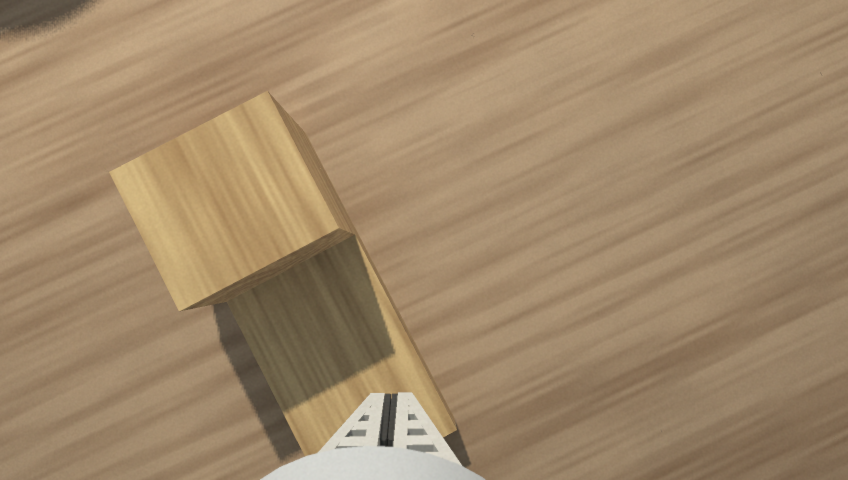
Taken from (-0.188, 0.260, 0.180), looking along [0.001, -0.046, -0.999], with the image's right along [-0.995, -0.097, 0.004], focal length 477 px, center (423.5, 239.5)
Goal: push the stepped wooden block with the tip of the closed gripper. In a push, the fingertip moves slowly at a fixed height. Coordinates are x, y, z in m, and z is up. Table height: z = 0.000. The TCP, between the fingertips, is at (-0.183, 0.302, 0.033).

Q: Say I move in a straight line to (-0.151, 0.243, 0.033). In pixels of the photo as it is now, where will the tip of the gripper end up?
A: (307, 196)

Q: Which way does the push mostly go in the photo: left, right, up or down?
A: up

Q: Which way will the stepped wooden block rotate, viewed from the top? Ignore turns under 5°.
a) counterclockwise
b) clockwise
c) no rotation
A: a
